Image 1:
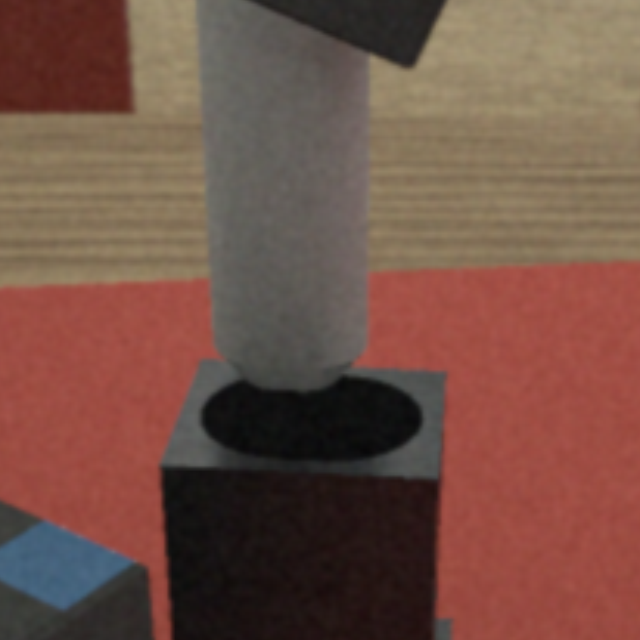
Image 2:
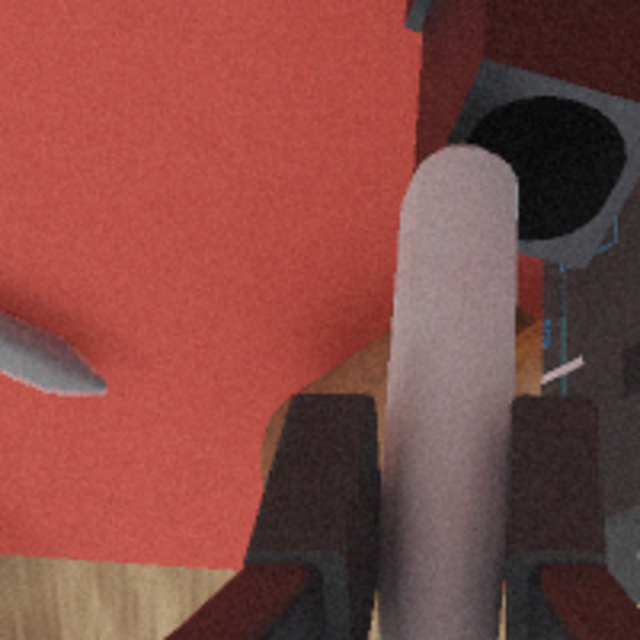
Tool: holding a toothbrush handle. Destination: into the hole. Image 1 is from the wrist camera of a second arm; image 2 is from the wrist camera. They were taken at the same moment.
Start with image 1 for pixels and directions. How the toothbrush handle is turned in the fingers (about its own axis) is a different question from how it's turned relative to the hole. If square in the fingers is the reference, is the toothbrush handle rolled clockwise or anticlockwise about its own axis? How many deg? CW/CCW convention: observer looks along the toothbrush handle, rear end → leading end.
20° clockwise
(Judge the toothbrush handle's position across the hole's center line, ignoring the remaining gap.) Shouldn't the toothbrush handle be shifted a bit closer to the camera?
Yes
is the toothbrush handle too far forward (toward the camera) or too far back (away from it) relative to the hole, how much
too far back, 8.6 mm
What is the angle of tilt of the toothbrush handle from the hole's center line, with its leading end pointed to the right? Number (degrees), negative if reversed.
0
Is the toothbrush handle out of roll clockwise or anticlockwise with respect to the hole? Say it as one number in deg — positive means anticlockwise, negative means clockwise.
0
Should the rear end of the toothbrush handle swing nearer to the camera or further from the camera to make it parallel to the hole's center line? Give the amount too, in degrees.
0°
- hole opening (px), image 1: (312, 414)
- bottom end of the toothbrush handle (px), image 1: (291, 374)
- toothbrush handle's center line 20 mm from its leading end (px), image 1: (287, 202)
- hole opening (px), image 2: (537, 172)
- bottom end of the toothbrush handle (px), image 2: (459, 174)
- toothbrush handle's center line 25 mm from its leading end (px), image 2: (451, 347)
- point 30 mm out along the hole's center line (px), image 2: (536, 382)
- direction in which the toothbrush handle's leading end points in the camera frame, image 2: [0.01, -0.84, 0.55]
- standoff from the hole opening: 0.0002 m
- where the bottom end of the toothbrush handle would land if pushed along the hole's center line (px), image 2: (459, 173)
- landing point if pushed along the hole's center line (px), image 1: (291, 375)
